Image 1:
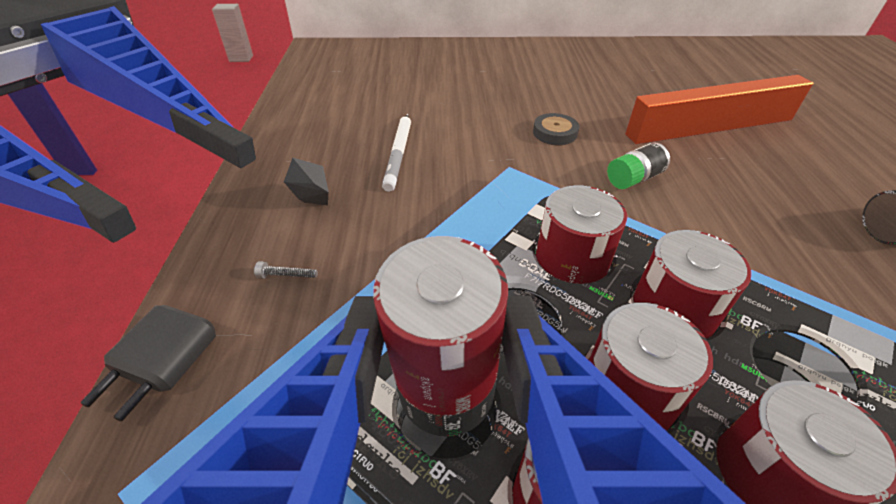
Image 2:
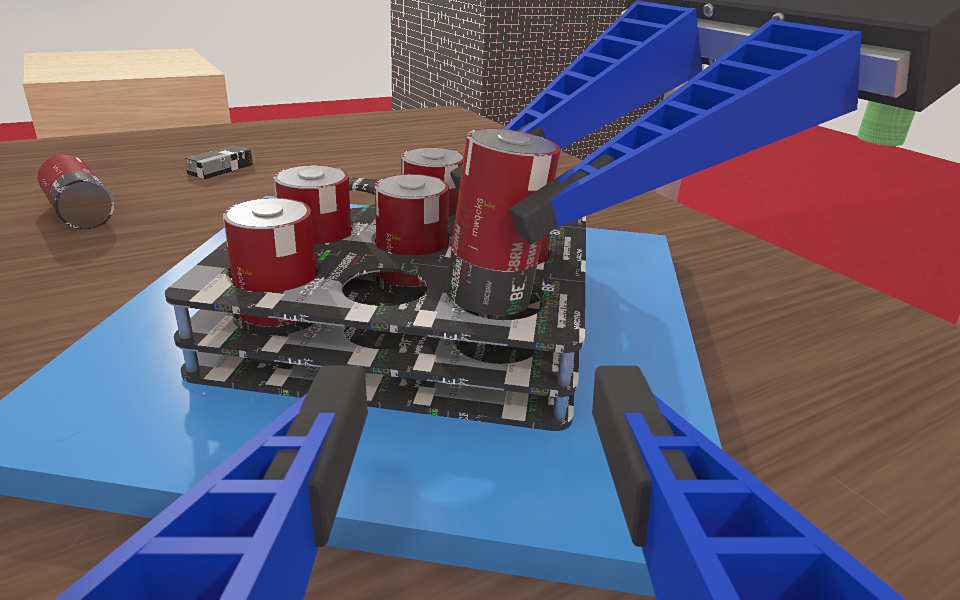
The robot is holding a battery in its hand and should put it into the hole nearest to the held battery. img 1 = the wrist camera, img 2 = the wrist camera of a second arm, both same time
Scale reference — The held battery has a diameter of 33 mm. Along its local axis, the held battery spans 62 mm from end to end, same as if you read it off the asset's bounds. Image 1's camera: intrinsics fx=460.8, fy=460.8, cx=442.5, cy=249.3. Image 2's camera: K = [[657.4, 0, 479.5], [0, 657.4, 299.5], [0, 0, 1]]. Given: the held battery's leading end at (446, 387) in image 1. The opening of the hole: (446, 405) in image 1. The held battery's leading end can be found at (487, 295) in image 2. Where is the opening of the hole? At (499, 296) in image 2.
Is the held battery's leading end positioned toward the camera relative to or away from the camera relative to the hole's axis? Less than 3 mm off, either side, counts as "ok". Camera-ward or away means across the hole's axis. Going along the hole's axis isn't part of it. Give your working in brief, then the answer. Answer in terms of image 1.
Image 1: bottom at (446, 387), hole at (446, 405)
Image 2: bottom at (487, 295), hole at (499, 296)
Let g be the gap along the axis, d the offset away from image 1's camera, and s the offset to the right in image 1
s ≈ -0.1 mm
In image 1 it looks 5.7 mm out along the axis: 0.45 g + 0.89 d = 5.7
In image 2 it looks 0.0 mm out along the axis: 0.88 g - 0.25 d + 0.4 s = 0.0
Solving: g = 1.6 mm, d = 5.6 mm
Answer: Away

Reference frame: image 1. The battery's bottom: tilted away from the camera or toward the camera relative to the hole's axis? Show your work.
If it were straight, the battery would be seen about 29° from end-on
It's seen about 23° from end-on
Its tail end leans 29 - 23 = 6° toward the camera, so its bottom points away from the camera
Answer: Away

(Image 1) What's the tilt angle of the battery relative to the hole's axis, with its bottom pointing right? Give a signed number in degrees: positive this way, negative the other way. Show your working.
Bottom at (446, 387)
50 mm back along its center line: (441, 309)
If it were straight, that would be at (447, 295)
The difference has a component of 5.7 px left
At about 3.76 px/mm, that's 5.7 / 3.76 = 1.5 mm
Its tail end leans asin(1.5 / 50) = 2° that way, so its bottom points right
Answer: +2
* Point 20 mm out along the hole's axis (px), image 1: (447, 374)
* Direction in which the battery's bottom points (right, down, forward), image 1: [0.03, 0.64, 0.77]
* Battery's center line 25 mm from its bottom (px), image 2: (497, 236)
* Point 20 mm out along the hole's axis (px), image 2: (503, 249)
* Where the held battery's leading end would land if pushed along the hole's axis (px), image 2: (487, 299)
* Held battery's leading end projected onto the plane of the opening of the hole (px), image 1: (446, 390)
